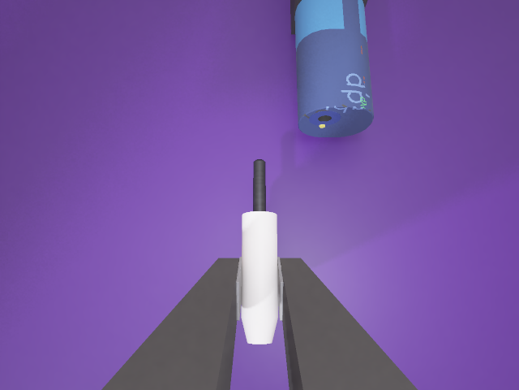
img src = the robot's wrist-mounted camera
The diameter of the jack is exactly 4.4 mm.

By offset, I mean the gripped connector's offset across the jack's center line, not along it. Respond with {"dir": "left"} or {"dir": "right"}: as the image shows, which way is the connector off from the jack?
{"dir": "left"}
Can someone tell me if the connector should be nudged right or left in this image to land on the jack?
It should be nudged right.
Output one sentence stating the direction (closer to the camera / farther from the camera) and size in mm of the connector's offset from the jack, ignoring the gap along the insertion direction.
The connector is 1.8 mm farther from the camera.
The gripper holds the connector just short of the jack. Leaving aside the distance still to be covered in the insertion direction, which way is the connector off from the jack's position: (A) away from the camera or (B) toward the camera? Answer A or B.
A
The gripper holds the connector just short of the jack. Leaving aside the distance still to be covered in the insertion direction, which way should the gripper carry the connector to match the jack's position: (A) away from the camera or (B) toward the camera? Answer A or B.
B
